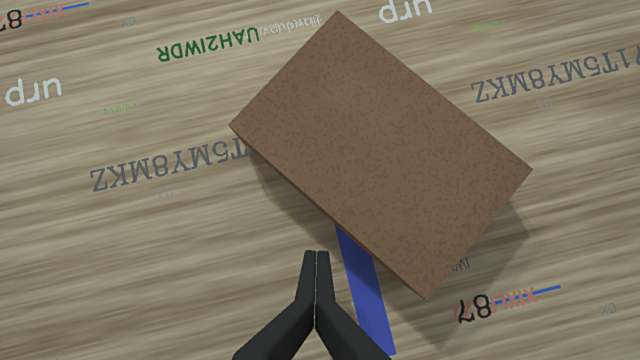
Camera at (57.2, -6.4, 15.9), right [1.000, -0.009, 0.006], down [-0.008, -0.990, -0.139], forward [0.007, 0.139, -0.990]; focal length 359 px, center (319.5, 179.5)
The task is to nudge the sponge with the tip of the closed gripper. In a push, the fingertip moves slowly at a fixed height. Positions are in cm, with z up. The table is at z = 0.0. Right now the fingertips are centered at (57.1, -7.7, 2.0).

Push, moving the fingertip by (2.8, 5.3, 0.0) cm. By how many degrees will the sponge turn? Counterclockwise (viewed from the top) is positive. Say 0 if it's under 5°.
0

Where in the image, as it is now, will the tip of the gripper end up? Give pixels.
(384, 127)

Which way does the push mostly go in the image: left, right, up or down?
up

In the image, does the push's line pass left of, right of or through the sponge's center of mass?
Through it
